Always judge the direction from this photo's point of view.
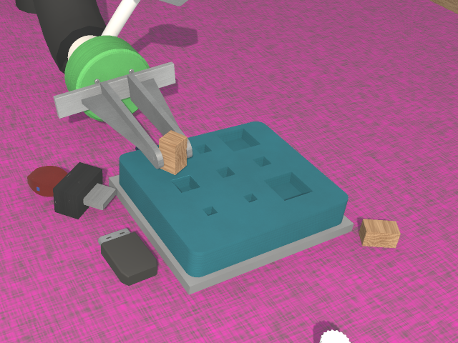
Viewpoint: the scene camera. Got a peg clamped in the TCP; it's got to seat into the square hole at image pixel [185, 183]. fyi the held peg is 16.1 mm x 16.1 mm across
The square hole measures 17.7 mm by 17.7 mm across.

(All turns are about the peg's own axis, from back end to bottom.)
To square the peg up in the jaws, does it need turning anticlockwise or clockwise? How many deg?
Clockwise, 28.2°
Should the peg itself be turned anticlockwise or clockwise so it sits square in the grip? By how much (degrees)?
Clockwise, 28.2°
